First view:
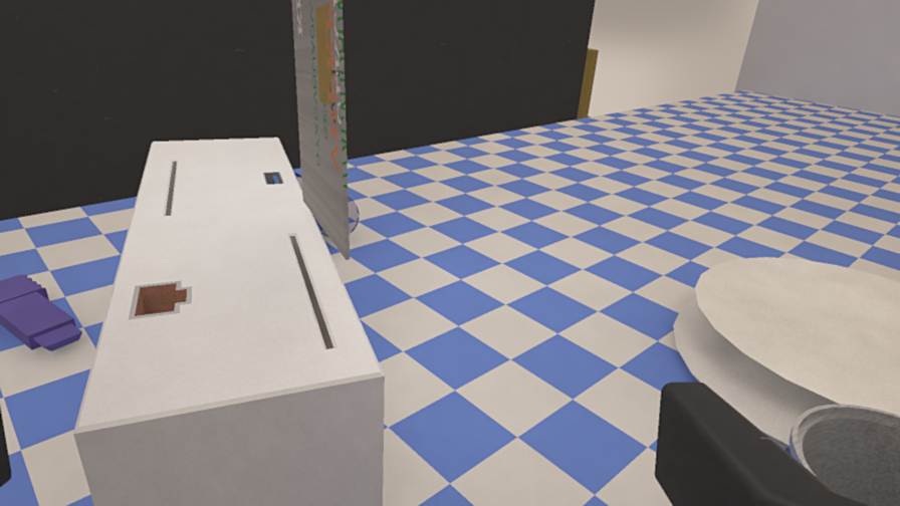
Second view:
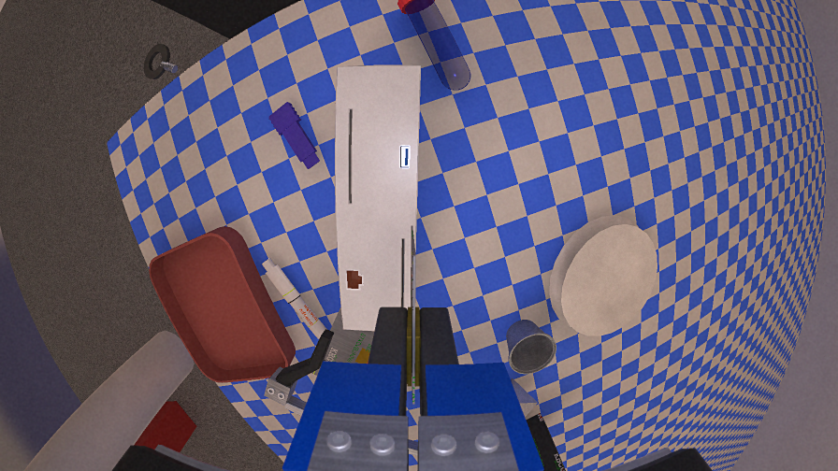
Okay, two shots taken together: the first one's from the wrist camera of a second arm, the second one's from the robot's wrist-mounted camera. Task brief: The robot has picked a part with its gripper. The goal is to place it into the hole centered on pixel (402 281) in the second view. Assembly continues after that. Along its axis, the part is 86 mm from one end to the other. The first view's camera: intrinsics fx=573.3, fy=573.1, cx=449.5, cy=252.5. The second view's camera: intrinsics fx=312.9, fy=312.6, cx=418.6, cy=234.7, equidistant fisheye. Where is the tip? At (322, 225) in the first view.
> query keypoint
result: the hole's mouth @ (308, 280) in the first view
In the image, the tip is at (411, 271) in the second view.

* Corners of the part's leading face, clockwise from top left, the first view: (303, 202), (306, 202), (348, 257), (343, 258)
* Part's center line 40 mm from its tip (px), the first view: (314, 49)
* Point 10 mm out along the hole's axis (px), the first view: (305, 241)
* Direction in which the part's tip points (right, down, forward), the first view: [-0.03, 0.95, 0.31]
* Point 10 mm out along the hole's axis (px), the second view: (402, 288)
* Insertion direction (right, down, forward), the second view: [-0.01, -0.26, 0.96]
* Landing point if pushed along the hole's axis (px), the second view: (411, 266)
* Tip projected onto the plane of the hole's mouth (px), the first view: (323, 259)
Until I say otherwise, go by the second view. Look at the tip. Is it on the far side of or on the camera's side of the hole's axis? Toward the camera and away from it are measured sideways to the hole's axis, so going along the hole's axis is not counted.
Camera's side
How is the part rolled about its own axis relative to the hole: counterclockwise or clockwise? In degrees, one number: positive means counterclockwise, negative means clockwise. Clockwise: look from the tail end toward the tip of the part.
0.8
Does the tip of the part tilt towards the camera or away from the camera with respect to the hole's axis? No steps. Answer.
Away
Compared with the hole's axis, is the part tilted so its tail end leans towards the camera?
Yes
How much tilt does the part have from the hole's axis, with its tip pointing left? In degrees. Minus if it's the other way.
0.6
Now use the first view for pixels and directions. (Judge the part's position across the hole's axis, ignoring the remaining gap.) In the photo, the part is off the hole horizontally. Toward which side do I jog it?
The left side
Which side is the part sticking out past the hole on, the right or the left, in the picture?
right
